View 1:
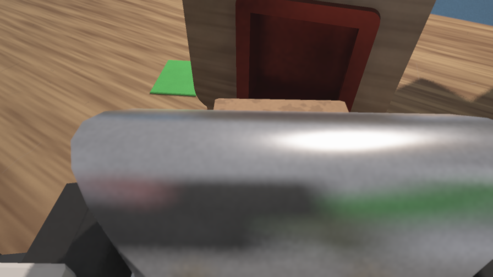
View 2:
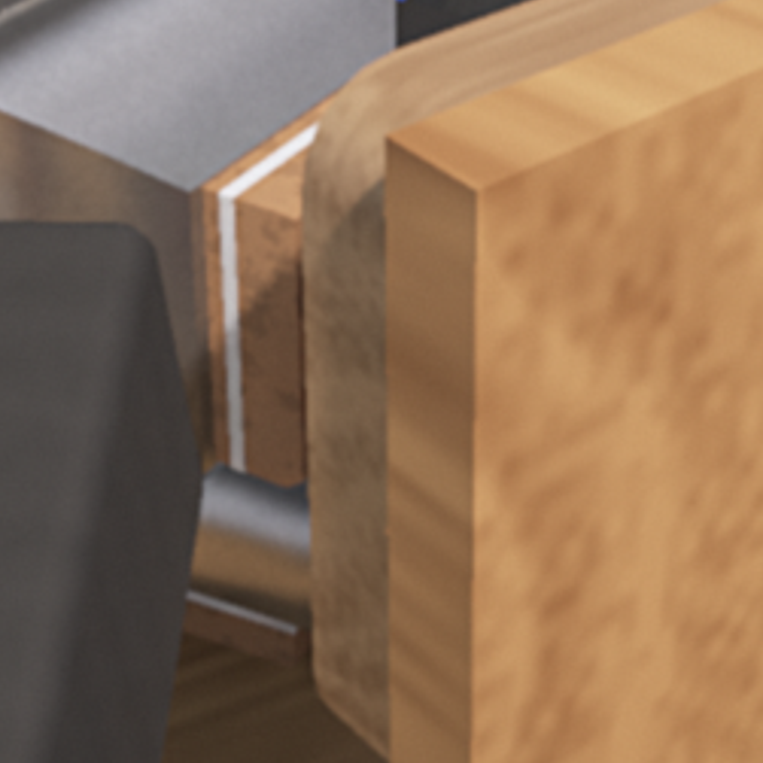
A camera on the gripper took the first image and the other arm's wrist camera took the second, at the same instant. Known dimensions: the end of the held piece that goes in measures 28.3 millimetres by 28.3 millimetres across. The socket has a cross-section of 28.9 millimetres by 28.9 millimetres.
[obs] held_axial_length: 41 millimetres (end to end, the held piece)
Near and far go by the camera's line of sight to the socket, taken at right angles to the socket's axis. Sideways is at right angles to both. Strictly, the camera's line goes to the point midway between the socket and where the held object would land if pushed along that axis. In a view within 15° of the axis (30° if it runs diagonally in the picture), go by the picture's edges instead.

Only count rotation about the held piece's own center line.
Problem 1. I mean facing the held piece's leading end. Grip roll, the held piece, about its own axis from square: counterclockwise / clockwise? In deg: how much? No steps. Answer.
0°
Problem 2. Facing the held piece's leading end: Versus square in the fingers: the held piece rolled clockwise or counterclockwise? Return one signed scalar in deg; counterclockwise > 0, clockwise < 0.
0
